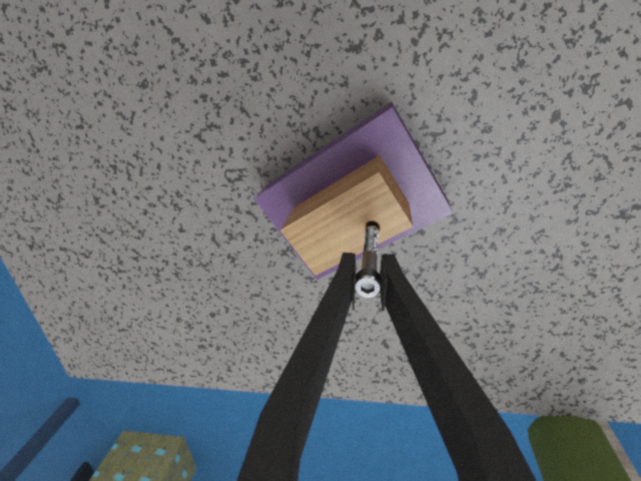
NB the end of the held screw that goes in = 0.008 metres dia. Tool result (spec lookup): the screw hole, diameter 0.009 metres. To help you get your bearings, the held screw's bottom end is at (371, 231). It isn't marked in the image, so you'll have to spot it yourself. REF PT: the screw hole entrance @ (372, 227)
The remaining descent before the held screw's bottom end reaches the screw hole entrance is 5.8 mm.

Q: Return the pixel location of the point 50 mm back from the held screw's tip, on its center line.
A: (368, 279)
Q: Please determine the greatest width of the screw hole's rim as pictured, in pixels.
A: 15 px
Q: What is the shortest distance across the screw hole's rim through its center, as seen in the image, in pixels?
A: 13 px
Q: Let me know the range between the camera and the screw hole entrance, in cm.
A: 22.0 cm
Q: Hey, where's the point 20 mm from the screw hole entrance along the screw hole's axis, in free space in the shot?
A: (371, 243)
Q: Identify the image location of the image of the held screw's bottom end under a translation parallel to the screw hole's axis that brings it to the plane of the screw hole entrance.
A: (372, 227)
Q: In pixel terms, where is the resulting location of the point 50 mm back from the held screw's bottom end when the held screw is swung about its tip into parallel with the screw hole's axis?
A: (368, 279)
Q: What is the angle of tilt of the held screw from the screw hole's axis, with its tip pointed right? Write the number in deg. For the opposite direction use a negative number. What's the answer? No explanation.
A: 0
